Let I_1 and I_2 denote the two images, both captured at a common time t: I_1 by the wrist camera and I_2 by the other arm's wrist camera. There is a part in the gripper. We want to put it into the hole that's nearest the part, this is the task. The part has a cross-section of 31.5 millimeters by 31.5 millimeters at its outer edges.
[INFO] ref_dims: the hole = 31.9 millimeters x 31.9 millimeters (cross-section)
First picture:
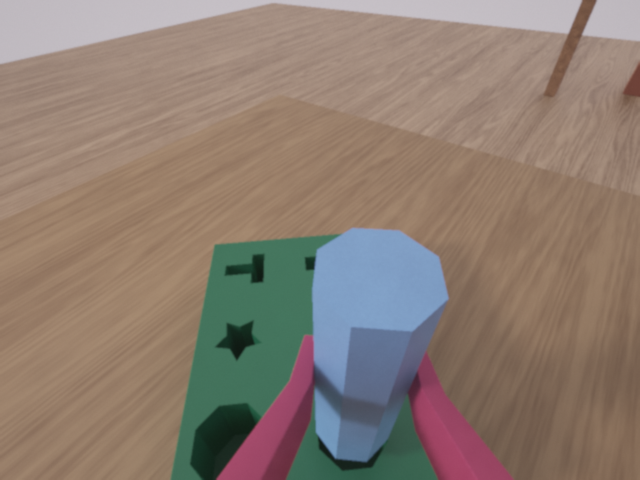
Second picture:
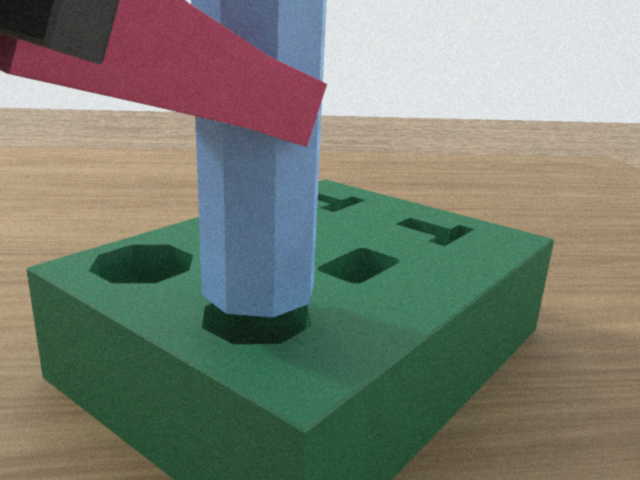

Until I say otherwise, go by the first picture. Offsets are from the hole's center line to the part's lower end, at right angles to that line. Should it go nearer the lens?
Yes
